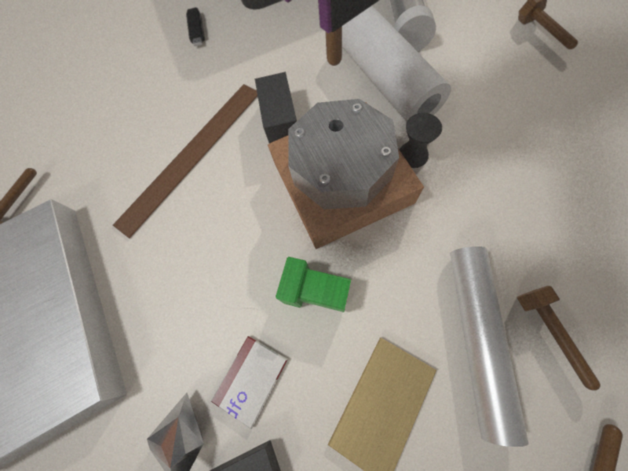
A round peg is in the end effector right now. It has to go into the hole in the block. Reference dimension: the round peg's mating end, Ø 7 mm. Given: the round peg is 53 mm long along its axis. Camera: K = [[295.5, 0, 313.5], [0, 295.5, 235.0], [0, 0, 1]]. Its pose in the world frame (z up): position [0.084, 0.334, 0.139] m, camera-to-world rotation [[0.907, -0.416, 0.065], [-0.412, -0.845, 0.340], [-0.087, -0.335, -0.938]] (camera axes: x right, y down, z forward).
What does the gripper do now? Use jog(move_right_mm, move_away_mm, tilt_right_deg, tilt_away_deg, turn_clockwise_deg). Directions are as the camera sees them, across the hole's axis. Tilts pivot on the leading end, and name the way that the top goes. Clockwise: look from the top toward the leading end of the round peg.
jog(0.1, 0.1, 0, 0, 0)
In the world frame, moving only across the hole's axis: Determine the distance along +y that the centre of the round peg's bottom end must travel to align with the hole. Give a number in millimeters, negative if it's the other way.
0
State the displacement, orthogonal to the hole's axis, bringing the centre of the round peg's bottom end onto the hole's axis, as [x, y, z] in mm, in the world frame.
[0.1, 0.1, 0.0]
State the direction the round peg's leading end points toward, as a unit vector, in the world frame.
[0.00, 0.00, -1.00]
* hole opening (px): (336, 125)
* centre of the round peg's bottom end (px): (334, 63)
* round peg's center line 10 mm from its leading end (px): (334, 42)
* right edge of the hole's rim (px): (343, 124)
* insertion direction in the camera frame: [0.09, 0.34, 0.94]
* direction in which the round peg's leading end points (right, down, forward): [0.08, 0.33, 0.94]
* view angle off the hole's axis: 40°
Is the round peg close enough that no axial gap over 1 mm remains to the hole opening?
no
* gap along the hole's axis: 41 mm
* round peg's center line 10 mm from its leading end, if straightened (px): (333, 42)
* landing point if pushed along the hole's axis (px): (335, 125)
